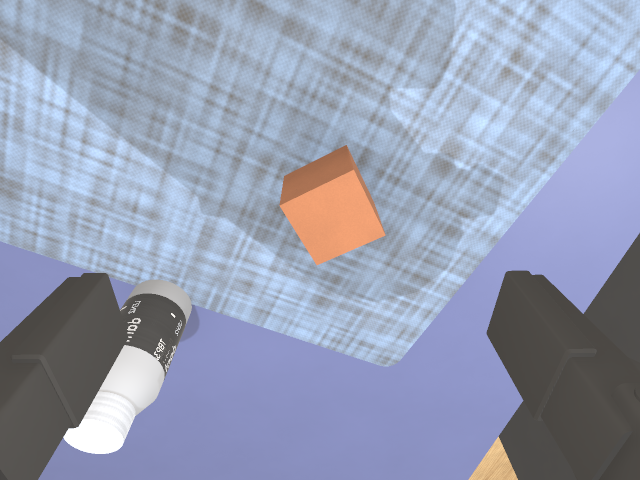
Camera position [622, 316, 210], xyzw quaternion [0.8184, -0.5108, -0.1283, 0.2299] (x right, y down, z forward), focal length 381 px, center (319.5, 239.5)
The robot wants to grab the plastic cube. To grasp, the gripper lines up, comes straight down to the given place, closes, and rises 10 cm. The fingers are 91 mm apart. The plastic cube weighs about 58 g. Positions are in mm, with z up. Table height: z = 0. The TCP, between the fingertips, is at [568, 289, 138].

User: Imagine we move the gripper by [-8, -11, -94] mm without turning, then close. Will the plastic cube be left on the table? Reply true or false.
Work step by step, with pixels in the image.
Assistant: Open fingertips: [225, 194] and [418, 194]
Their height above the table: 44 mm
Way in: clear.
Between the pads: nothing. They close 4 mm short of it.
Answer: true

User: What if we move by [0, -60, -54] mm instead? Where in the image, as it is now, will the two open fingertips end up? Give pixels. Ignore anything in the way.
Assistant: [331, 266] and [553, 265]

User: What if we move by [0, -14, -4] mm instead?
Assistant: [180, 312] and [529, 310]
